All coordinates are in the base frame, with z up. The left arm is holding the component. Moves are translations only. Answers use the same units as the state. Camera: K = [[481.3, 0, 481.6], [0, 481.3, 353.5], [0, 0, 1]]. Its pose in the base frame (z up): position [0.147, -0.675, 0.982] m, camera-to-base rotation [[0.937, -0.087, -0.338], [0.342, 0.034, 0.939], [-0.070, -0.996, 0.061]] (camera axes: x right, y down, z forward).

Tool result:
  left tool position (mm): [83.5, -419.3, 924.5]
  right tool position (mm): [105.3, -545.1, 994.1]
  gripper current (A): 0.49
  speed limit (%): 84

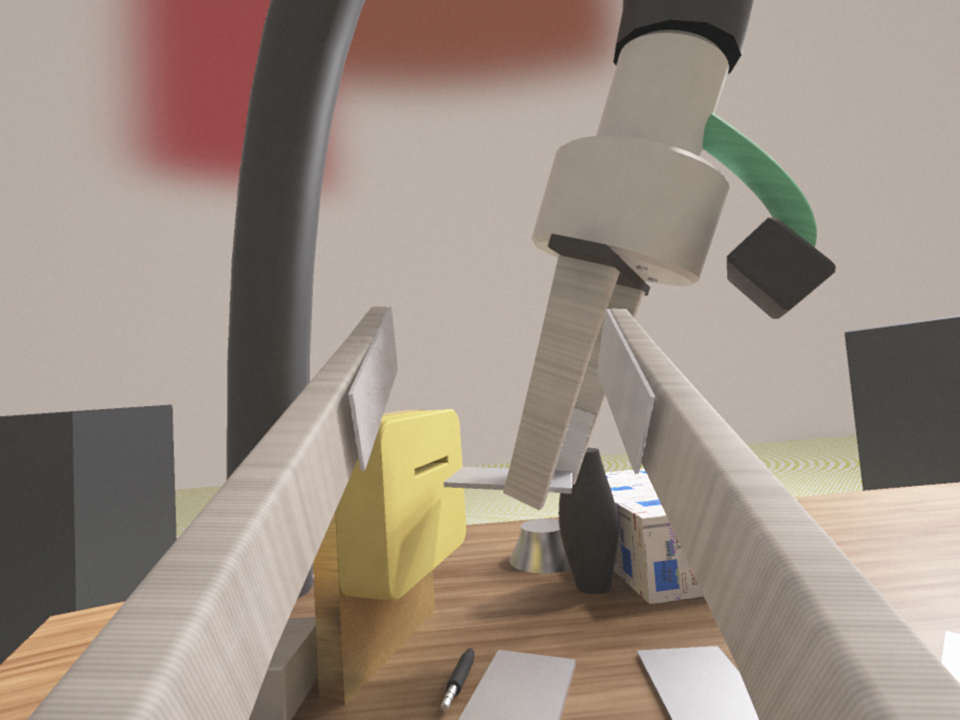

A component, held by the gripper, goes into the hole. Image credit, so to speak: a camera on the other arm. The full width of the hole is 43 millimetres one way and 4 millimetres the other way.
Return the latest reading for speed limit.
84%

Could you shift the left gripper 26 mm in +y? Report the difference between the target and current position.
[0.0, 26.0, 0.0]
